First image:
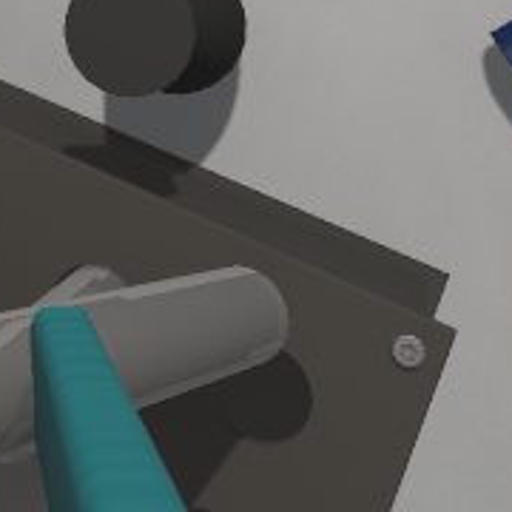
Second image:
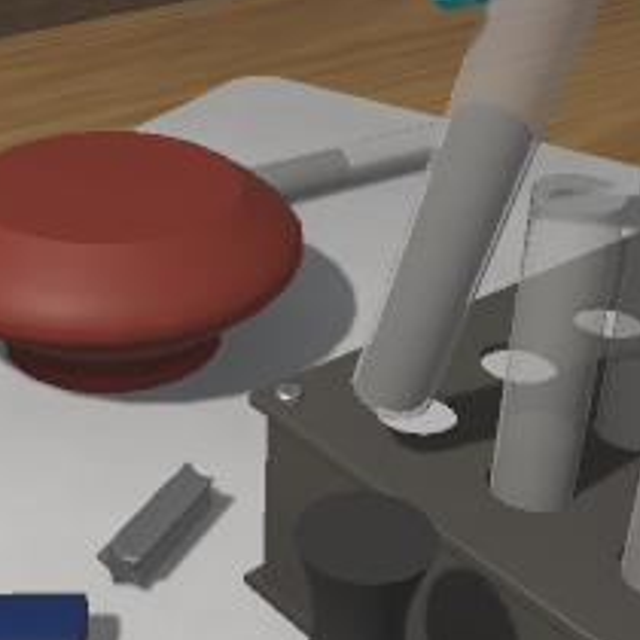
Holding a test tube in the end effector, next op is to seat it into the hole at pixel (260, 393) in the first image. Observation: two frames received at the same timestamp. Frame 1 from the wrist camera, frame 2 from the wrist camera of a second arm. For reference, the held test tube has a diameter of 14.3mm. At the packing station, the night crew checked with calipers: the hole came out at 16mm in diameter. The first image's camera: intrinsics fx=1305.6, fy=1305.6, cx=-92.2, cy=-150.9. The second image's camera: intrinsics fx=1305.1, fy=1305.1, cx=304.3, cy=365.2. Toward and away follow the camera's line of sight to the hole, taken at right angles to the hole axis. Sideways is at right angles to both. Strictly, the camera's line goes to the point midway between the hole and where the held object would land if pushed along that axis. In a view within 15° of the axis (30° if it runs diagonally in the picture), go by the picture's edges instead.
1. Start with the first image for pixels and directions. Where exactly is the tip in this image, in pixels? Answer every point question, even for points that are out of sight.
(244, 314)
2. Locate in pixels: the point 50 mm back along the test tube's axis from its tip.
(91, 357)
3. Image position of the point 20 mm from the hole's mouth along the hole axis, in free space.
(245, 431)
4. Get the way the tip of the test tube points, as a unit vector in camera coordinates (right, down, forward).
[0.58, 0.18, 0.79]
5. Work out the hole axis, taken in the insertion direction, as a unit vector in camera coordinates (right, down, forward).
[0.36, 0.11, 0.93]
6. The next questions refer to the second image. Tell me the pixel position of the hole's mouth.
(416, 409)
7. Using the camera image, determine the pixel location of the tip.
(390, 392)
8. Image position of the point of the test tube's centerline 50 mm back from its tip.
(480, 158)
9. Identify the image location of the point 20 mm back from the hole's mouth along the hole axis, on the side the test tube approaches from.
(426, 316)
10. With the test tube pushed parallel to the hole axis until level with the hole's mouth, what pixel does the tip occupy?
(385, 449)
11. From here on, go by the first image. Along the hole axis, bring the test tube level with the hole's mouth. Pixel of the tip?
(253, 298)
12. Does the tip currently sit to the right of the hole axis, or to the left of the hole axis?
Left
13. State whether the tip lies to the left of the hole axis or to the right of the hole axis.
Left
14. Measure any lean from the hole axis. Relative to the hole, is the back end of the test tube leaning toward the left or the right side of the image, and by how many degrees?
Toward the left side, 15 degrees
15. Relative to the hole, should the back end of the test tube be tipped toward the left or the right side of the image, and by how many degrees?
Toward the right side, 15 degrees
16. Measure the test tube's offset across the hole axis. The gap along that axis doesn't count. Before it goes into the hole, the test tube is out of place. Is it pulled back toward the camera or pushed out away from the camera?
Pulled back
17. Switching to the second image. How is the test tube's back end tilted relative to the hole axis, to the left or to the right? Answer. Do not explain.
Right
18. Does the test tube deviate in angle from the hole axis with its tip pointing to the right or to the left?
Left
